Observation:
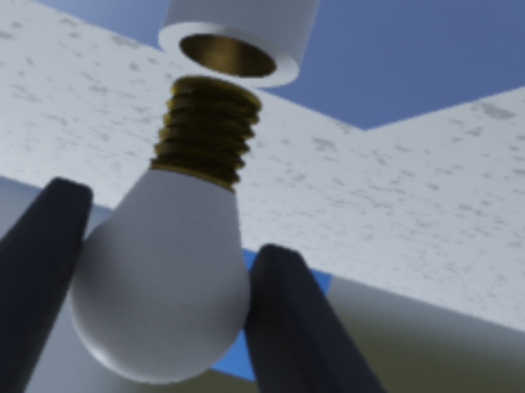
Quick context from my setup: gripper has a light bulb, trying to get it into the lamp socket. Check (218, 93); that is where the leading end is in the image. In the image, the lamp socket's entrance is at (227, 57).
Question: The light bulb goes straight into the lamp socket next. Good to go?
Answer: Yes. It's lined up and straight, so push it straight in.
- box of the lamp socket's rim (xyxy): [178, 33, 276, 78]
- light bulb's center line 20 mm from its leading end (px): (178, 225)
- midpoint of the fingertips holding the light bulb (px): (167, 248)
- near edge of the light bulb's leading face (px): (222, 78)
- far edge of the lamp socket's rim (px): (222, 74)
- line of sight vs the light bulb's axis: 72 degrees
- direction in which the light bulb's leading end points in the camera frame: [0.29, -0.96, -0.01]
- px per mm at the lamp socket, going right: 6.9
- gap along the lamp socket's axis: 5 mm
